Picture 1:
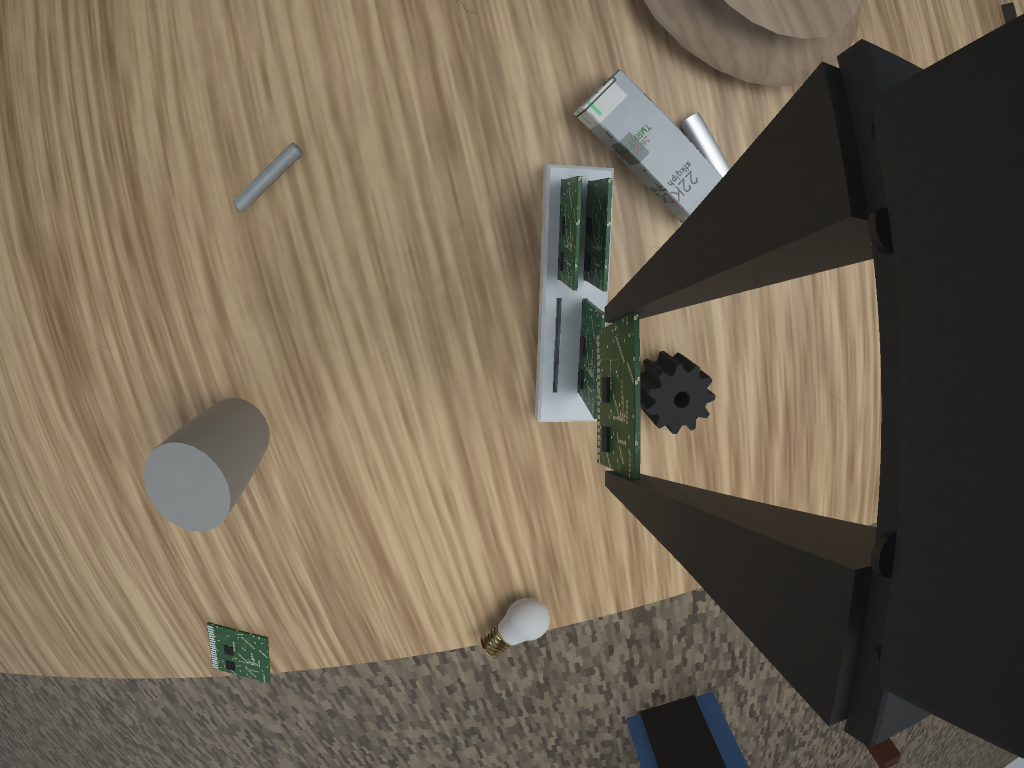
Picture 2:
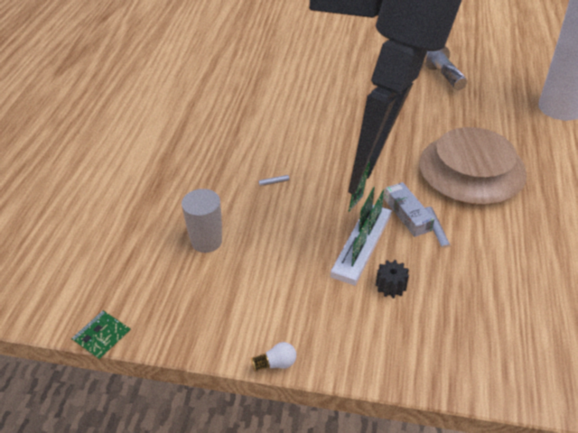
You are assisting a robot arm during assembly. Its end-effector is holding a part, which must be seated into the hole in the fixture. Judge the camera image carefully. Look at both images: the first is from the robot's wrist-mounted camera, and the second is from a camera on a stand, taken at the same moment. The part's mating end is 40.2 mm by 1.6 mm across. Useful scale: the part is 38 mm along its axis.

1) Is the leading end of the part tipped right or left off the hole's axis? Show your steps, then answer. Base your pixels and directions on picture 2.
Leading end at [355, 204]
20 mm back along its center line: [359, 185]
If it were straight, that would be at [357, 188]
The difference has a component of 2.2 px right
At about 1.06 px/mm, that's 2.2 / 1.06 = 2.1 mm
Its back end leans asin(2.1 / 20) = 6° that way, so its leading end points left
So: left
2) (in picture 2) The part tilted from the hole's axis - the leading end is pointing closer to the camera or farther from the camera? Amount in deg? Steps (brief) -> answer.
Leading end at [355, 204]
20 mm back along its center line: [359, 185]
If it were straight, that would be at [357, 188]
The difference has a component of 4.4 px farther from the camera
At about 0.71 px/mm, that's 4.4 / 0.71 = 6.2 mm
Its back end leans asin(6.2 / 20) = 18° that way, so its leading end points closer to the camera
So: closer, 18°
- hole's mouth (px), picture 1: [557, 346]
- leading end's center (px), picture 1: [599, 396]
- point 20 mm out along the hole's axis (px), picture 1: [565, 358]
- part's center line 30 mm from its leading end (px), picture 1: [627, 396]
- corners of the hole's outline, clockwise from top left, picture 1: [557, 298], [561, 298], [557, 392], [552, 392]
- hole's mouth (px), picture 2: [349, 249]
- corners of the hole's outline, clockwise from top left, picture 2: [355, 236], [357, 236], [343, 263], [341, 262]
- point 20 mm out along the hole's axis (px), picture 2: [350, 236]
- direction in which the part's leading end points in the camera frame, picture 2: [-0.13, 0.88, 0.46]
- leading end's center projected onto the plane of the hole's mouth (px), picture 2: [351, 250]
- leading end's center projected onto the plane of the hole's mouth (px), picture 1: [563, 345]
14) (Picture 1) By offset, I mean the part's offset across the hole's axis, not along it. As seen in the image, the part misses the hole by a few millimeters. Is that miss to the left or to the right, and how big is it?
To the right, 2.5 mm
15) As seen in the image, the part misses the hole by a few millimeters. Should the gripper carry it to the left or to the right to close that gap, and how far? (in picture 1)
To the left, 2.5 mm
